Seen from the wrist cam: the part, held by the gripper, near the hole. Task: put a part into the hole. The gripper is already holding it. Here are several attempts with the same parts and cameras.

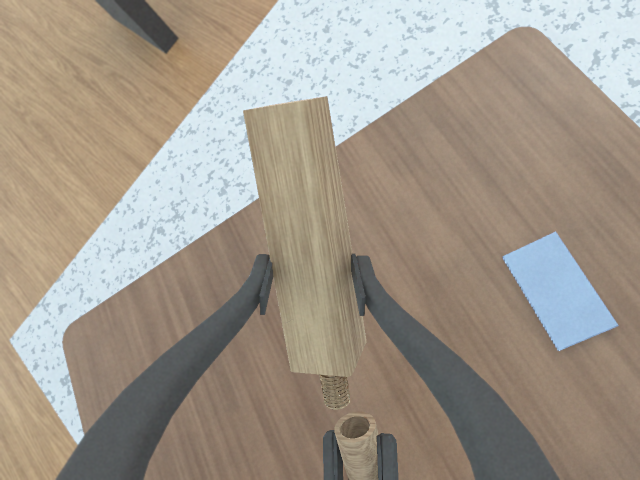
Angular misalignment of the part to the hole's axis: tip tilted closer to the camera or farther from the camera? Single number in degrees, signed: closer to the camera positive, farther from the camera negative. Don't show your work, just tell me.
-1
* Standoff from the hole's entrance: 8.9 mm

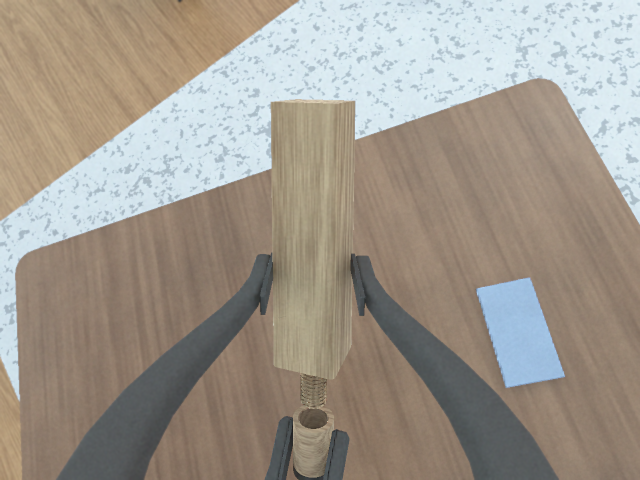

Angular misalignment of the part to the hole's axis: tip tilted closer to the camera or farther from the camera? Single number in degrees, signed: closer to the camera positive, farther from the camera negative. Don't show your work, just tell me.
-1
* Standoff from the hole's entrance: 6.3 mm

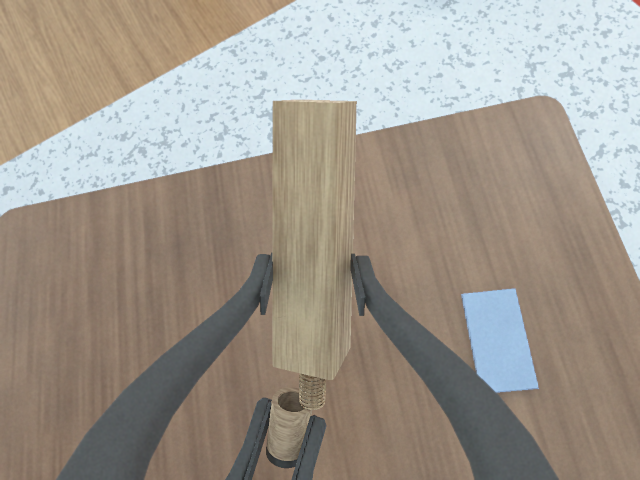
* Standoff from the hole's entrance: 0.7 mm

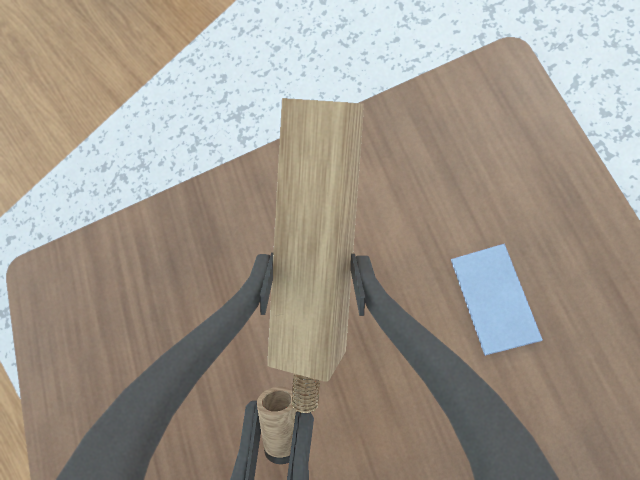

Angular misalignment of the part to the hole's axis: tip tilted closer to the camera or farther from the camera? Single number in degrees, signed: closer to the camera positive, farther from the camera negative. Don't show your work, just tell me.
4
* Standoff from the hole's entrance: 2.5 mm

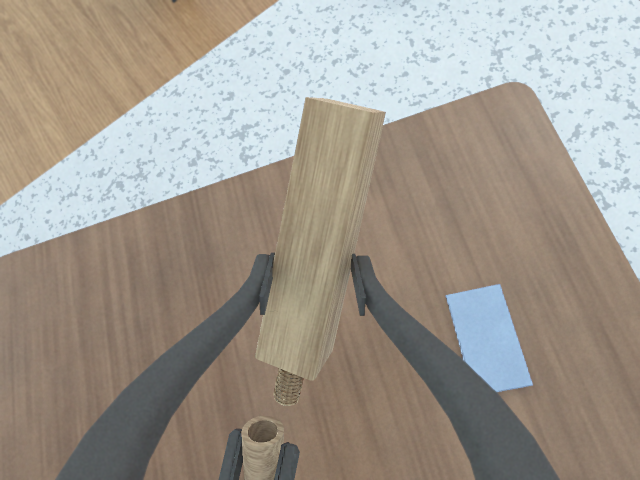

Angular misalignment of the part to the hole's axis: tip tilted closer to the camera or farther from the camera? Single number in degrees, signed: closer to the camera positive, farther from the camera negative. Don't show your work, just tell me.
-2
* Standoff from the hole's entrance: 9.7 mm
